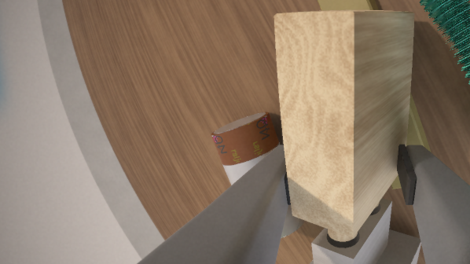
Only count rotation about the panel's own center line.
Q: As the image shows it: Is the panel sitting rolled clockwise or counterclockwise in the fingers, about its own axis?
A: clockwise

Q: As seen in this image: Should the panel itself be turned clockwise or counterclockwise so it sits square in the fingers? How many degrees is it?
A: counterclockwise, 27°

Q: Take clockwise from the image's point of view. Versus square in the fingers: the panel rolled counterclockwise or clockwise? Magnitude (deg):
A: clockwise, 27°
